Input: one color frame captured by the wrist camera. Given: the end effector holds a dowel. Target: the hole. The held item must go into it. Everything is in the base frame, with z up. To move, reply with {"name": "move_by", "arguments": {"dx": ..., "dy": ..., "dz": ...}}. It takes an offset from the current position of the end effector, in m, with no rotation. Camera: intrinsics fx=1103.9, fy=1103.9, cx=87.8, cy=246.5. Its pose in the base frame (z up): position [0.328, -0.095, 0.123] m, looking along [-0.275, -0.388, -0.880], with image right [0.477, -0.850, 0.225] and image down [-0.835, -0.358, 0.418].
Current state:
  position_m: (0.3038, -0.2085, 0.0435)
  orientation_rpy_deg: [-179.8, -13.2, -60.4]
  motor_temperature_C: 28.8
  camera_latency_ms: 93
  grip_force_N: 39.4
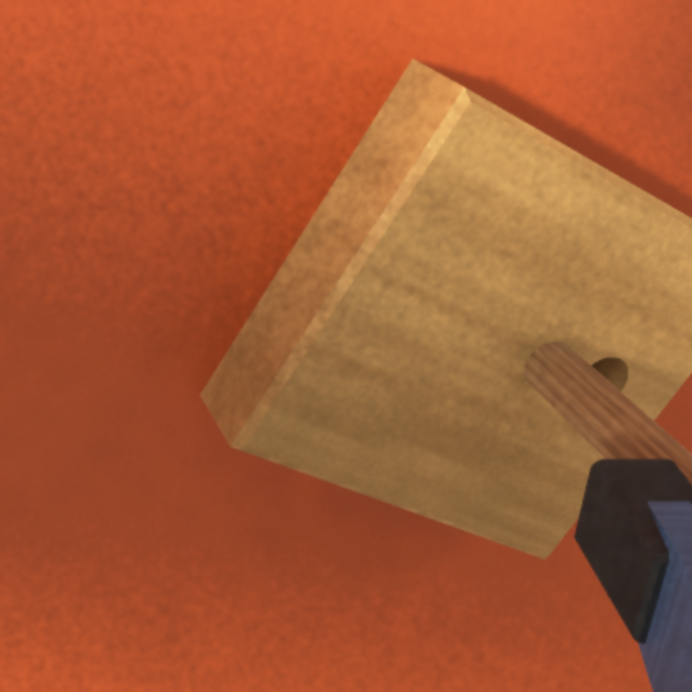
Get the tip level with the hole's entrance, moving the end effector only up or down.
{"name": "move_by", "arguments": {"dx": 0.0000, "dy": 0.0000, "dz": -0.0013}}
